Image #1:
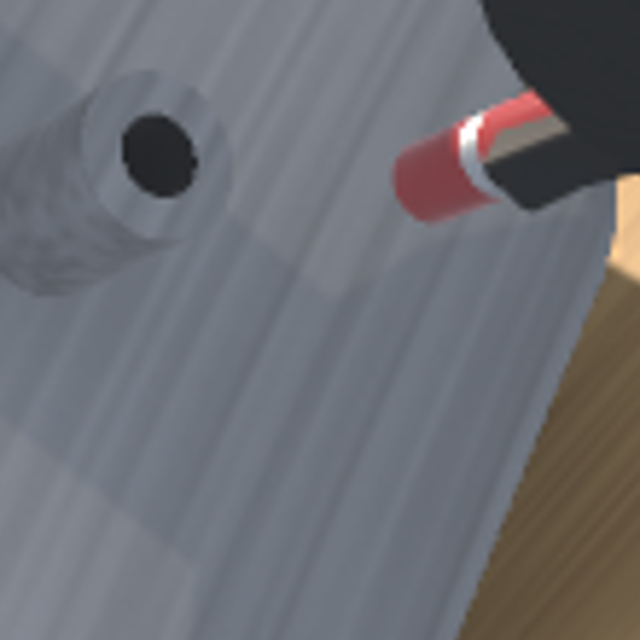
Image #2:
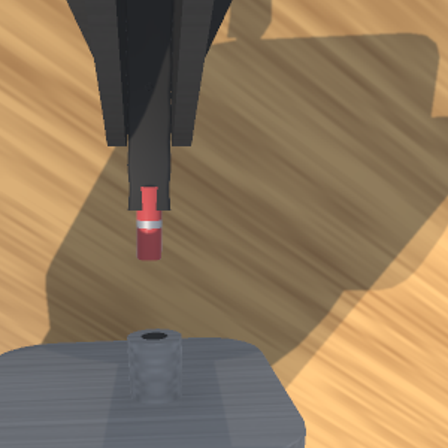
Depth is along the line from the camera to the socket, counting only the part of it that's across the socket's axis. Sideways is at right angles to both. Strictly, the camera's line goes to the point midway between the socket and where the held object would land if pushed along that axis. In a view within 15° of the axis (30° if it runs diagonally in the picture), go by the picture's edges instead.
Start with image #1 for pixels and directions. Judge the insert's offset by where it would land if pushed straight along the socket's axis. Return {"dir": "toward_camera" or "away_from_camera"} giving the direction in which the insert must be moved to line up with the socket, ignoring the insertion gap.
{"dir": "toward_camera"}
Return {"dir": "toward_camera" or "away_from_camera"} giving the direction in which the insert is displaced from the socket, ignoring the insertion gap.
{"dir": "away_from_camera"}
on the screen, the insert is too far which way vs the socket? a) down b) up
a
